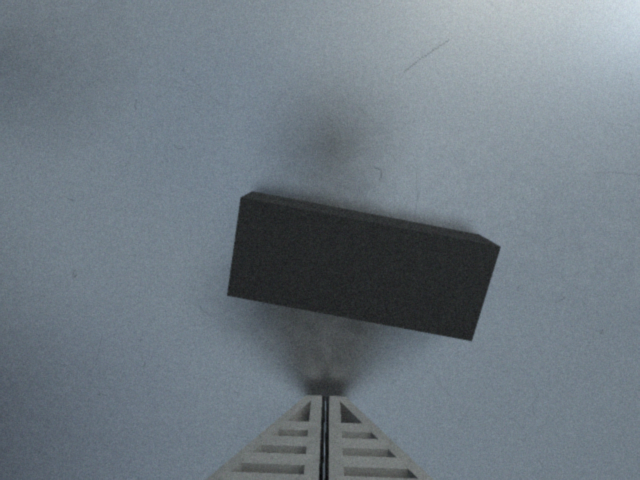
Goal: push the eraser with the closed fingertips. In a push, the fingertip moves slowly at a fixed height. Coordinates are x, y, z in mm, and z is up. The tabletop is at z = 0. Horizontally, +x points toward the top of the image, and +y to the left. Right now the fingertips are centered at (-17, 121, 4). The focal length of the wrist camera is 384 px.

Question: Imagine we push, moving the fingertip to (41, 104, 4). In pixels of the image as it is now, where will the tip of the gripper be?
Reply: (395, 201)

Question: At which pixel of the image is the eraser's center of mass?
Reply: (358, 263)

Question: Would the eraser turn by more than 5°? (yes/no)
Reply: yes
